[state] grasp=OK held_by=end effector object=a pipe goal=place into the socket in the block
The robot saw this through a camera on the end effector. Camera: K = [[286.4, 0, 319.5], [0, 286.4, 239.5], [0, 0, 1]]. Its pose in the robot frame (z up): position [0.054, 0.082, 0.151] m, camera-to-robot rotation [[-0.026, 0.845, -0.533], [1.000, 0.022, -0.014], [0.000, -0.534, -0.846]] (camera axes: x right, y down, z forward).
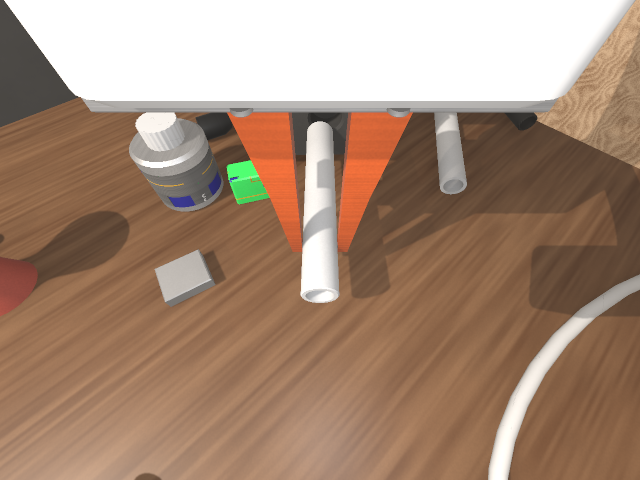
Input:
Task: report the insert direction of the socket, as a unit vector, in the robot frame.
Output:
[-1.00, -0.04, 0.00]
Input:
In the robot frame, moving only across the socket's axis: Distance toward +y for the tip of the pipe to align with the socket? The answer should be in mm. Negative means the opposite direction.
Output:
3.9
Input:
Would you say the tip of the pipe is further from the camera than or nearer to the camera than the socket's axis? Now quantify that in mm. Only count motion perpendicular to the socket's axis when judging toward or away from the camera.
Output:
8.4 mm further
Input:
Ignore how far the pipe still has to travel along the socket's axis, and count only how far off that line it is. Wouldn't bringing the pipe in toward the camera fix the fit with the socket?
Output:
Yes
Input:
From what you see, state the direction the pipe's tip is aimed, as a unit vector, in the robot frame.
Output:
[-1.00, -0.03, -0.02]
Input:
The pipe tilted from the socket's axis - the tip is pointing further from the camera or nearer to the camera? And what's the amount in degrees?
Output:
1 degree further
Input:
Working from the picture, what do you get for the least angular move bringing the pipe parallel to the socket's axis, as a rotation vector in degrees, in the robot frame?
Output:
[0, 1, 1]
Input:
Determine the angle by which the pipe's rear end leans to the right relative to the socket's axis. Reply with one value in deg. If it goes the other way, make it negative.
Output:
-1
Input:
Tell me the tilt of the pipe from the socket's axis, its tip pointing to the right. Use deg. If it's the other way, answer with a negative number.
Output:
1
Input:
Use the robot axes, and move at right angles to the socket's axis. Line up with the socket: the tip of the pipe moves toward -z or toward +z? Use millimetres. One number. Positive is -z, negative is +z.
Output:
-8.5
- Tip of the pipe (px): [320, 133]
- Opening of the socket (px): [326, 118]
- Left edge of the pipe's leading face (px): [307, 133]
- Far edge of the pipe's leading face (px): [320, 143]
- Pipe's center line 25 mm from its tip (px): [320, 159]
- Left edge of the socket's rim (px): [310, 118]
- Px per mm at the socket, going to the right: 1.6
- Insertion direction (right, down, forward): [-0.01, -0.85, 0.53]
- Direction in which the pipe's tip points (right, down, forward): [0.00, -0.83, 0.55]
